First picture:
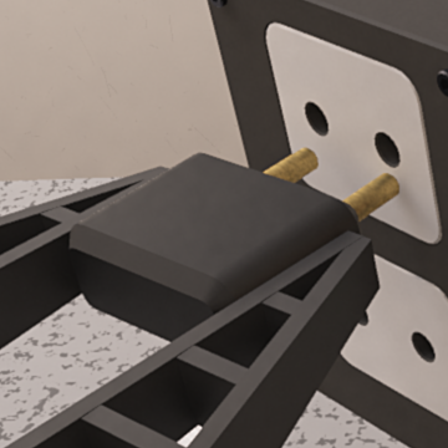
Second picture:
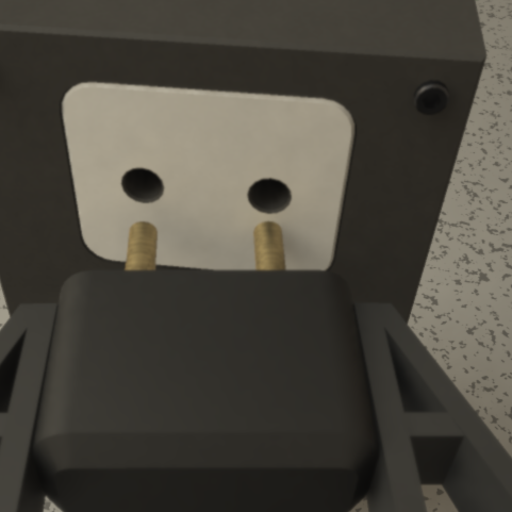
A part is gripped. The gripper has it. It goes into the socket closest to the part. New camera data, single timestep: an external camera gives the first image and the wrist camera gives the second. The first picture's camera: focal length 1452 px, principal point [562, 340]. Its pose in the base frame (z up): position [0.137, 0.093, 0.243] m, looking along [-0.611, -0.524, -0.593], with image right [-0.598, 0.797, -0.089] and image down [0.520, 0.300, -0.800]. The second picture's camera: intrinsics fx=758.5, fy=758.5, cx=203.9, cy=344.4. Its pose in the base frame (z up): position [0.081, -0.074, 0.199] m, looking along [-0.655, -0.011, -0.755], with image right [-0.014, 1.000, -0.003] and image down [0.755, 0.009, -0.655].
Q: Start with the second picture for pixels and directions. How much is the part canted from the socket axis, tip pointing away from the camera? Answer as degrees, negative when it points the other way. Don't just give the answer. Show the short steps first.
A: Tip at [205, 230]
30 mm back along its center line: [205, 384]
If it were straight, that would be at [173, 383]
The difference has a component of 4.0 px nearer to the camera
At about 4.78 px/mm, that's 4.0 / 4.78 = 0.8 mm
Its tail end leans asin(0.8 / 30) = 2° that way, so its tip points further from the camera
=> 2
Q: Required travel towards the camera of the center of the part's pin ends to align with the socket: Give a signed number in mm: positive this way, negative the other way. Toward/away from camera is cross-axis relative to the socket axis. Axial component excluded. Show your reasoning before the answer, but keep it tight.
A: The second picture: tip at [205, 230], socket at [205, 191]
The first picture: tip at [350, 169], socket at [351, 134]
Let g be the gap along the axis, d the offset away from the second picture's camera, and s the offset to the right in the second picture
s ≈ 1.2 mm
In the second picture it looks 5.7 mm out along the axis: 0.62 g + 0.79 d - 0.01 s = 5.7
In the first picture it looks 3.0 mm out along the axis: 0.87 g + 0.33 d - 0.38 s = 3.0
Solving: g = 1.8 mm, d = 5.9 mm
=> 5.9
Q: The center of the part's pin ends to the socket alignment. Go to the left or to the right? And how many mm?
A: 1.2 mm left
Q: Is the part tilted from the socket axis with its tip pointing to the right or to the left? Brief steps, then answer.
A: Tip at [205, 230]
30 mm back along its center line: [205, 384]
If it were straight, that would be at [173, 383]
The difference has a component of 31.2 px to the right
At about 7.85 px/mm, that's 31.2 / 7.85 = 4.0 mm
Its tail end leans asin(4.0 / 30) = 8° that way, so its tip points to the left
=> Left
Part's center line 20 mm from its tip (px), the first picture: [267, 224]
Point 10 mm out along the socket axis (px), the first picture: [304, 158]
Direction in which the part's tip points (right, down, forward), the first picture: [0.59, -0.52, 0.62]
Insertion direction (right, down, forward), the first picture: [0.69, -0.48, 0.54]
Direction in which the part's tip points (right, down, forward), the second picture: [0.00, -0.75, 0.66]
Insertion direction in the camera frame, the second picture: [0.14, -0.75, 0.65]
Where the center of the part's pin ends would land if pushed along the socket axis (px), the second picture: [206, 223]
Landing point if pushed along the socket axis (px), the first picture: [358, 165]
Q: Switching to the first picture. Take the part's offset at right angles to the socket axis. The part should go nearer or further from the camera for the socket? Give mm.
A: Nearer, 3.1 mm.
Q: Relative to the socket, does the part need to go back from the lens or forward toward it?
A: Forward toward the lens, 3.1 mm.
